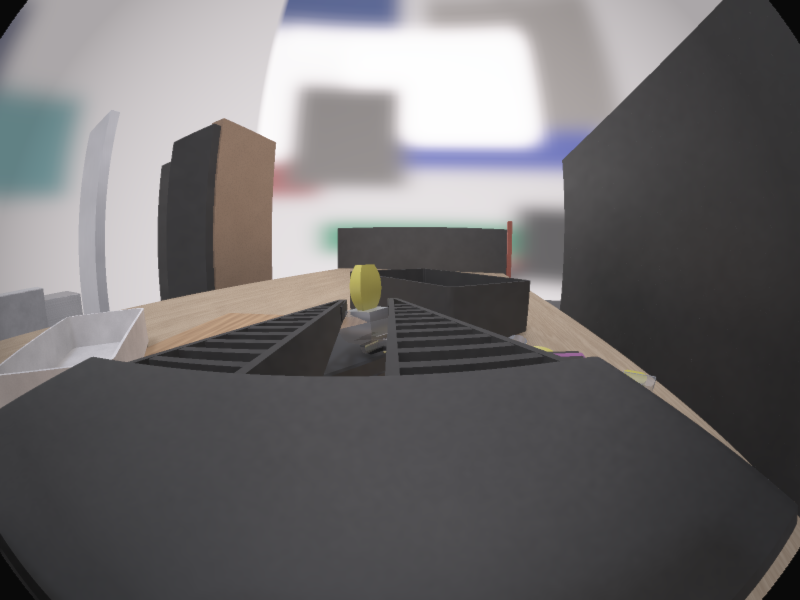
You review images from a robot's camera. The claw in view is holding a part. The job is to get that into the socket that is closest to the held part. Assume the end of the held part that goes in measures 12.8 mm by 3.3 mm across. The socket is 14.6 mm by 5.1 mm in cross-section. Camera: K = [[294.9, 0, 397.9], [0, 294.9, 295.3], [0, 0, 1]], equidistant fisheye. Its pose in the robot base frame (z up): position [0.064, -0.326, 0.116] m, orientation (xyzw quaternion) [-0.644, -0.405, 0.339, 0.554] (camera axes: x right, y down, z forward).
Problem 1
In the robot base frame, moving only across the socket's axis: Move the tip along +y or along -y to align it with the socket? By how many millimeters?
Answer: 6 mm +y

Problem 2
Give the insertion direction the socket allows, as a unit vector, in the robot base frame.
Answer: [0.00, 0.00, -1.00]

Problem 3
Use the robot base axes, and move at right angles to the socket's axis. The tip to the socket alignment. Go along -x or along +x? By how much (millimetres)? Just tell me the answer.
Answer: 5 mm -x

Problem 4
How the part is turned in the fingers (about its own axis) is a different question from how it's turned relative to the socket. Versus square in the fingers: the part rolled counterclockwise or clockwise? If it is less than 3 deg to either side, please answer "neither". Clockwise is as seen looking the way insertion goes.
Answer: clockwise

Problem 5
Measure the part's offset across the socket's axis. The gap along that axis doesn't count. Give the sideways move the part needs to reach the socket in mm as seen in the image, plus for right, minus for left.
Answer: +4 mm

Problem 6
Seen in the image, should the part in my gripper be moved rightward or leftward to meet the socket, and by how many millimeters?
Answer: Rightward, 4 mm

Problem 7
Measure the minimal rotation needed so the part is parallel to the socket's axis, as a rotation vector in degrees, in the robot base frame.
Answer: [-2, 4, 0]

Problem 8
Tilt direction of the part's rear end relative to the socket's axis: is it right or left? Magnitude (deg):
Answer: 3 deg left

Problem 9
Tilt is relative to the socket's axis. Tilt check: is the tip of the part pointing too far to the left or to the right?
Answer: right

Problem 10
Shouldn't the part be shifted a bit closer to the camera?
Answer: No

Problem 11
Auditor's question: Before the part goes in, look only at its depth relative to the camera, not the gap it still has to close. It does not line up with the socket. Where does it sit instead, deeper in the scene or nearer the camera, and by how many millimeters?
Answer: Nearer the camera, 7 mm
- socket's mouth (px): [377, 349]
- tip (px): [370, 350]
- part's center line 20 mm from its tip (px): [367, 314]
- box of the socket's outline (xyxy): [365, 346, 389, 354]
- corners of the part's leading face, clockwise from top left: [363, 352], [373, 348], [376, 348], [366, 353]
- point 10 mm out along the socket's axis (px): [377, 333]
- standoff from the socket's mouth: 2 mm
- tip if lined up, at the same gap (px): [377, 346]
